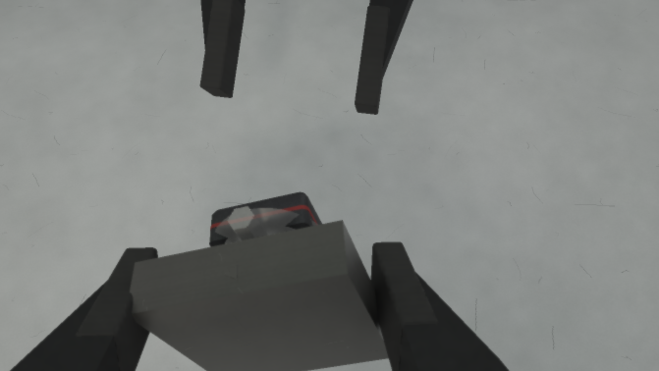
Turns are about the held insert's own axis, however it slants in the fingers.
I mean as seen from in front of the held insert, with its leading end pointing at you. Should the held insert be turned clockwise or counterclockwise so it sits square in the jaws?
counterclockwise

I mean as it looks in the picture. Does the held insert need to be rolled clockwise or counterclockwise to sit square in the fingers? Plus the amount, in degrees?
18.5 deg clockwise

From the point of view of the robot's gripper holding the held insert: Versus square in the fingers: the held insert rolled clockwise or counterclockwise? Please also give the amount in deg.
18.5 deg counterclockwise

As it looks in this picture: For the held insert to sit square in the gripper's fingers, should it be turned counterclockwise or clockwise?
clockwise
